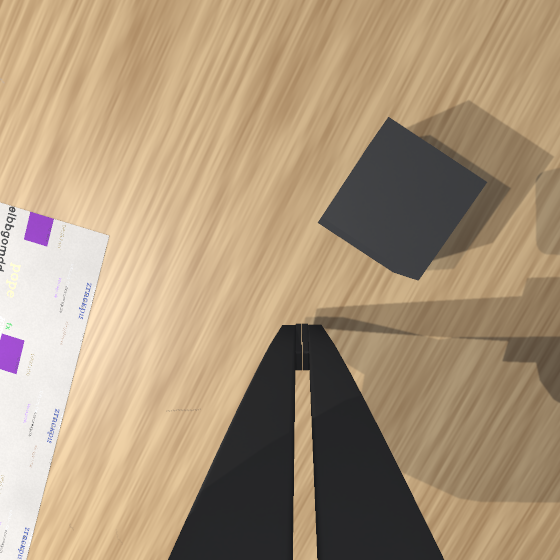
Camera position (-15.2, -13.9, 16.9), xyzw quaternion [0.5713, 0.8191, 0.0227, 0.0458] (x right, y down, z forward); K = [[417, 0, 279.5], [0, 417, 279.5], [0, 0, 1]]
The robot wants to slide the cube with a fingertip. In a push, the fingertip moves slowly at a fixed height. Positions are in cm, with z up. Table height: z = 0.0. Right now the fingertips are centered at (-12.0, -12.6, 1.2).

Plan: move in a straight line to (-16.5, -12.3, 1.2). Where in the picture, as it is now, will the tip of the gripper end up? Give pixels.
(353, 222)

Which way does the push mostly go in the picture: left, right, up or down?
up

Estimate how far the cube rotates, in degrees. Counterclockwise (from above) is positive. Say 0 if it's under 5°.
-8
